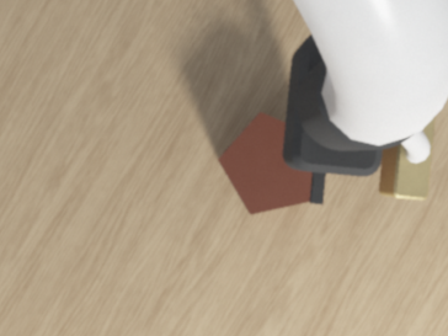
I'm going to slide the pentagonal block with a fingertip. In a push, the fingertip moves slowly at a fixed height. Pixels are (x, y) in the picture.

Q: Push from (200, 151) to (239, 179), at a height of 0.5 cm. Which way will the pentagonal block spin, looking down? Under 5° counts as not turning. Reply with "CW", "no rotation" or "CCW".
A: CCW
